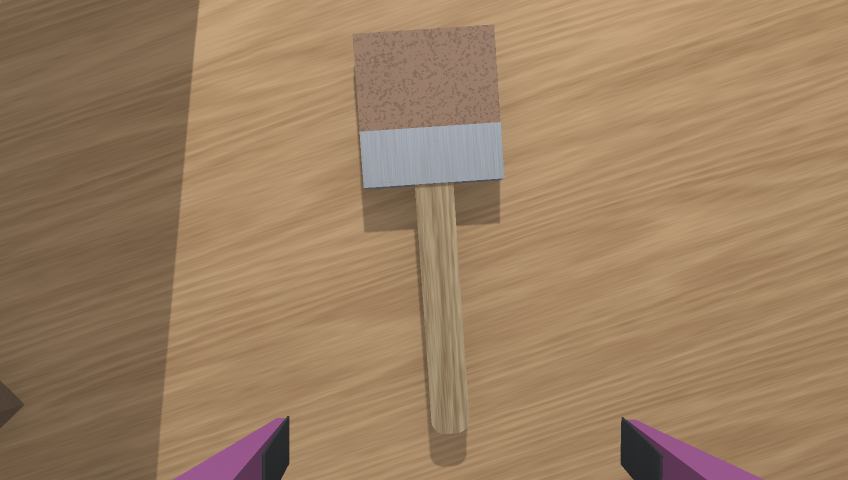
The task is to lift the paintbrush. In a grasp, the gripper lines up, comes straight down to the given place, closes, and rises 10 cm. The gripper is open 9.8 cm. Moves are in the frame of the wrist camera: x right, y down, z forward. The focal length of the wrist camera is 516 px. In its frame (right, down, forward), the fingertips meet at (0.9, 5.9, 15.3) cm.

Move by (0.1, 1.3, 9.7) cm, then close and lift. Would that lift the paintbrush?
Yes

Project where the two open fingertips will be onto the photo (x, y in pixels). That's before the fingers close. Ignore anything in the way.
(344, 389) and (546, 390)
